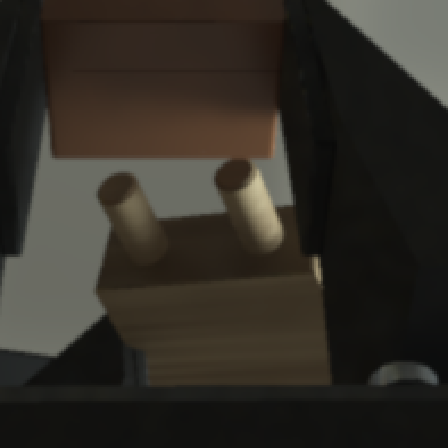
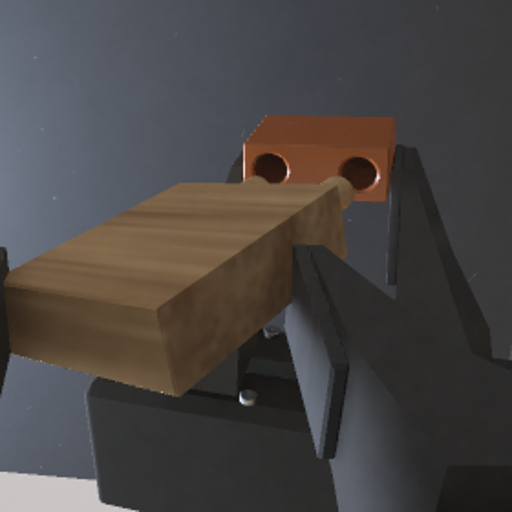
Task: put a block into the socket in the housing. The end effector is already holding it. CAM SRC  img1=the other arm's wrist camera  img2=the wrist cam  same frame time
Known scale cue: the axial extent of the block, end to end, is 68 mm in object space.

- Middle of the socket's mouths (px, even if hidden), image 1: [162, 129]
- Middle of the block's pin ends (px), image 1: [173, 179]
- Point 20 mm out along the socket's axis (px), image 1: [162, 221]
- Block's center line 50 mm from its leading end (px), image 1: [264, 367]
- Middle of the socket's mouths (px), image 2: [313, 172]
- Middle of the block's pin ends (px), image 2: [298, 190]
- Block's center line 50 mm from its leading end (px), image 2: [149, 286]
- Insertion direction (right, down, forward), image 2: [0.35, -0.35, 0.87]
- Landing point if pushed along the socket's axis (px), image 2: [305, 175]
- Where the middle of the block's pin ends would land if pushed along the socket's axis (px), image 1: [174, 134]

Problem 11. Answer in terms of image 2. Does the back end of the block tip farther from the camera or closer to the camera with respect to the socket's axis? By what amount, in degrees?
Farther, 8.9°

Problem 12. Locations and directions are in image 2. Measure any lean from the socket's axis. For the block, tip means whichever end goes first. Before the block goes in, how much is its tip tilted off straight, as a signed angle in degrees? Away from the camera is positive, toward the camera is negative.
-8.9°

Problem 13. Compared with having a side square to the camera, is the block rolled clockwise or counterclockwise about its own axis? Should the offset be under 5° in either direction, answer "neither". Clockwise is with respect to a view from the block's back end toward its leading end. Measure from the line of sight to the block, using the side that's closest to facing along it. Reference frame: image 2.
Clockwise

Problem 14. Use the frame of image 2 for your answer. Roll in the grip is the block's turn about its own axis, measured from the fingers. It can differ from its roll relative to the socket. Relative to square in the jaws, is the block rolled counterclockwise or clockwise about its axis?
Counterclockwise

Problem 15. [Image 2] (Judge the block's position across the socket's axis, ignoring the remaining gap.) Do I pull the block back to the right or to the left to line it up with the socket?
right

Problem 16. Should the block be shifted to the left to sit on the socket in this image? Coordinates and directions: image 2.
No

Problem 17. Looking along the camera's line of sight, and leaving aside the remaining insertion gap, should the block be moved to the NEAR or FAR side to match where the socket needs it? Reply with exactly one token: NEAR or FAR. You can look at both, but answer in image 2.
NEAR

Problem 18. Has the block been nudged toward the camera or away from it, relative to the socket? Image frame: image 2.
Away from it

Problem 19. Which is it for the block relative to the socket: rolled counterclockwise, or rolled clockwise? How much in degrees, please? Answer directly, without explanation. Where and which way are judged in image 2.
Counterclockwise, 9.5°

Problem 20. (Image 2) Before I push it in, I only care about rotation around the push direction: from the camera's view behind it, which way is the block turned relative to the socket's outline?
Counterclockwise

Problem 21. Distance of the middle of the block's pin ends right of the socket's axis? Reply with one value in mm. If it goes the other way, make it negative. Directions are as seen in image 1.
1.7

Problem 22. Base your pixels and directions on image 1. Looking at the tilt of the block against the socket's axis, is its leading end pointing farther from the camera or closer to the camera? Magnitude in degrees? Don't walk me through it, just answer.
Farther, 0.9°
